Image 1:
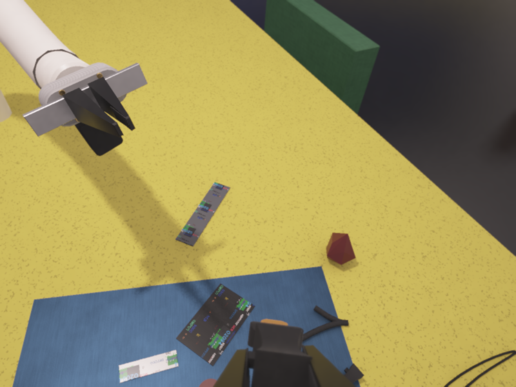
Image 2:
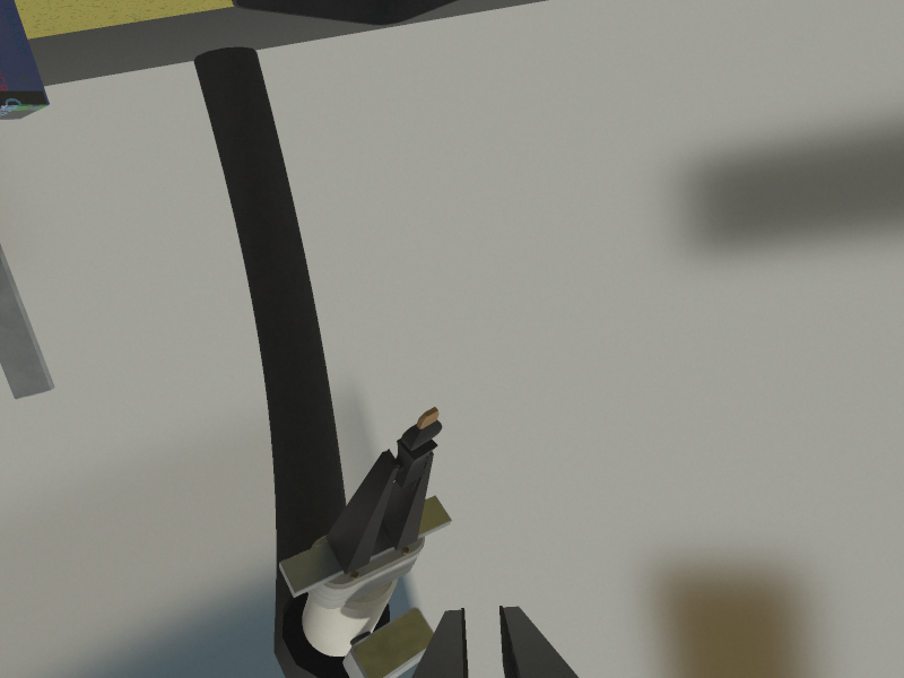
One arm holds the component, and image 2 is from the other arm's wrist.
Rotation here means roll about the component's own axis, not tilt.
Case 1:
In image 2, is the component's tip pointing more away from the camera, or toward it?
toward

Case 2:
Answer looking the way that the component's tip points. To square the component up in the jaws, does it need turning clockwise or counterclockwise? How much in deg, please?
counterclockwise, 11°

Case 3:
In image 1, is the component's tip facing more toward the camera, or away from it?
away

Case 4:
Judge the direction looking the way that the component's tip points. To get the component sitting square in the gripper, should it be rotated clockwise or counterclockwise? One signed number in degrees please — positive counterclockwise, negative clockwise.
11

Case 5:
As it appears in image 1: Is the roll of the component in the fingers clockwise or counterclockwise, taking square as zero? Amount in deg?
clockwise, 11°

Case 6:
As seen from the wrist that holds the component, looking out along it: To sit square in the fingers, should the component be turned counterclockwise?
yes
